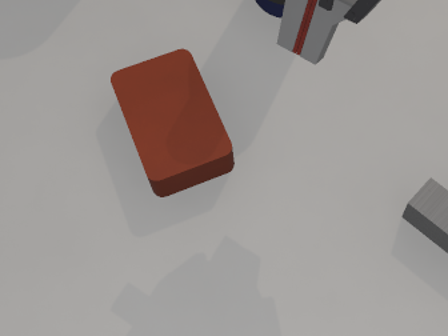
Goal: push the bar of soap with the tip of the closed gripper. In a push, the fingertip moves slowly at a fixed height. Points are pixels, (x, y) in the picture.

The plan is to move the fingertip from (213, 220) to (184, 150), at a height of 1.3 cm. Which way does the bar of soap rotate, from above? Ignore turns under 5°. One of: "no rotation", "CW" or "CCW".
no rotation
